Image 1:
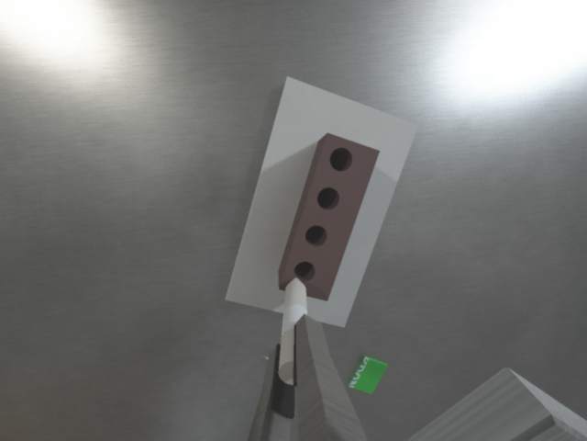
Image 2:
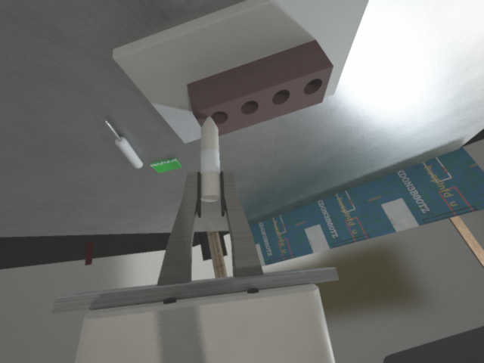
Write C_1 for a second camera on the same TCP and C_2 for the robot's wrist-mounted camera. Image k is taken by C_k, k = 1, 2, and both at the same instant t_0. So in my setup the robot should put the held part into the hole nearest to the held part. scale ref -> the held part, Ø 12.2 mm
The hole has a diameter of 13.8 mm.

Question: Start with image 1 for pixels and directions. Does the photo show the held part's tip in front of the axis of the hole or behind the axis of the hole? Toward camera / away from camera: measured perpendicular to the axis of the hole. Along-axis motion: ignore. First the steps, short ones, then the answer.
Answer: Image 1: tip at (295, 279), hole at (304, 271)
Image 2: tip at (209, 118), hole at (219, 118)
Let g be the gap along the axis, d the offset away from image 1's camera, and s the offset to the right in image 1
s ≈ -6.7 mm
In image 1 it looks 3.1 mm out along the axis: 0.41 g + 0.91 d + 0.05 s = 3.1
In image 2 it looks -1.8 mm out along the axis: 0.75 g + 0.39 d + 0.53 s = -1.8
Solving: g = 0.5 mm, d = 3.6 mm
Answer: behind
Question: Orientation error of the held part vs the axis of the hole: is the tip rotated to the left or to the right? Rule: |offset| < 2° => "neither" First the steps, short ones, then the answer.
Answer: Tip at (295, 279)
30 mm back along its center line: (295, 312)
If it were straight, that would be at (301, 305)
The difference has a component of 7.4 px to the left
At about 1.95 px/mm, that's 7.4 / 1.95 = 3.8 mm
Its back end leans asin(3.8 / 30) = 7° that way, so its tip points to the right
Answer: right
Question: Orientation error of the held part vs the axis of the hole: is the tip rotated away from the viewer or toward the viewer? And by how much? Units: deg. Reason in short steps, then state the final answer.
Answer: Tip at (295, 279)
30 mm back along its center line: (295, 312)
If it were straight, that would be at (301, 305)
The difference has a component of 6.0 px away from the viewer
At about 1.77 px/mm, that's 6.0 / 1.77 = 3.4 mm
Its back end leans asin(3.4 / 30) = 7° that way, so its tip points toward the viewer
Answer: toward, 7°
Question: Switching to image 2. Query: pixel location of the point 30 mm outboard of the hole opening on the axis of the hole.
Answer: (227, 151)
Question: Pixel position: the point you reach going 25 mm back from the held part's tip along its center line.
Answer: (209, 146)
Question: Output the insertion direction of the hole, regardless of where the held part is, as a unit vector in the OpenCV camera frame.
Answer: [-0.25, -0.89, 0.38]
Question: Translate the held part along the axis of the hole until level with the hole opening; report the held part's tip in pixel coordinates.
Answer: (209, 117)
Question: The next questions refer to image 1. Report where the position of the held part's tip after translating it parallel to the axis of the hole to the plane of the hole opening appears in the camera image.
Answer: (295, 279)
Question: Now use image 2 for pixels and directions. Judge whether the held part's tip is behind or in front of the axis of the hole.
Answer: in front
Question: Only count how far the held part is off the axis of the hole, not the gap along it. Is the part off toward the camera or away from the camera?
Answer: toward the camera
